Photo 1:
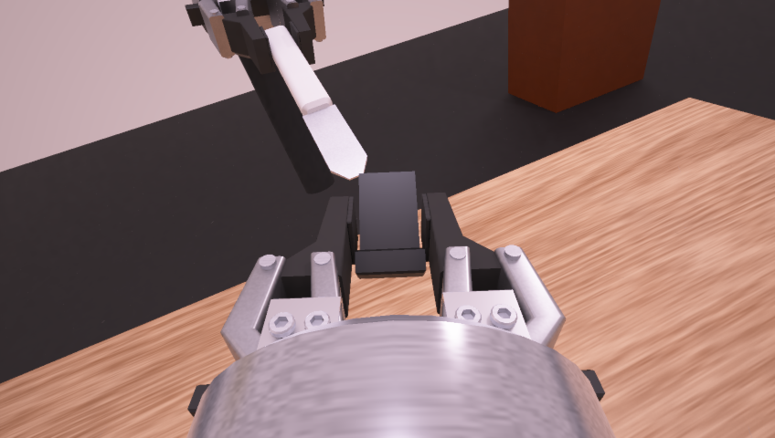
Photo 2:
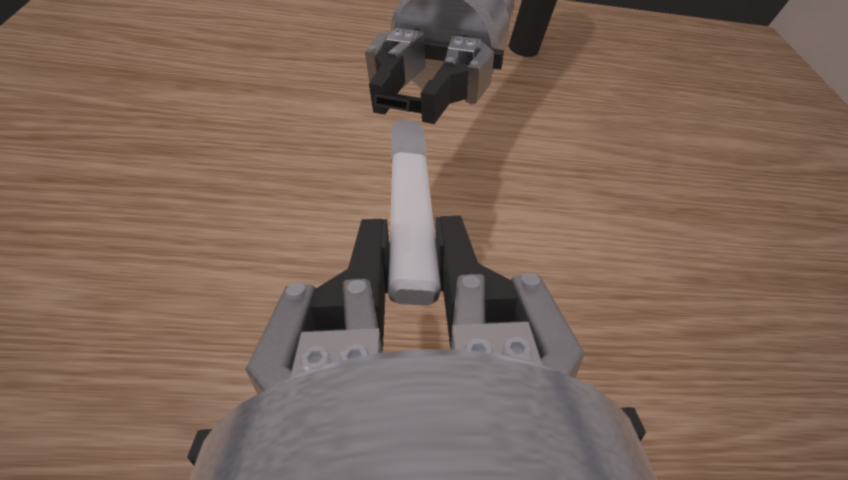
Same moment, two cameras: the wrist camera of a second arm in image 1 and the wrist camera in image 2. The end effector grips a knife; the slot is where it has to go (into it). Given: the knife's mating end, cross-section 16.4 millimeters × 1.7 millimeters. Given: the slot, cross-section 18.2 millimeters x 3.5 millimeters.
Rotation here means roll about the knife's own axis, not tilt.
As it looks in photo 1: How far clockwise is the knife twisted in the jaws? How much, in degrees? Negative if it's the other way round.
-8.1
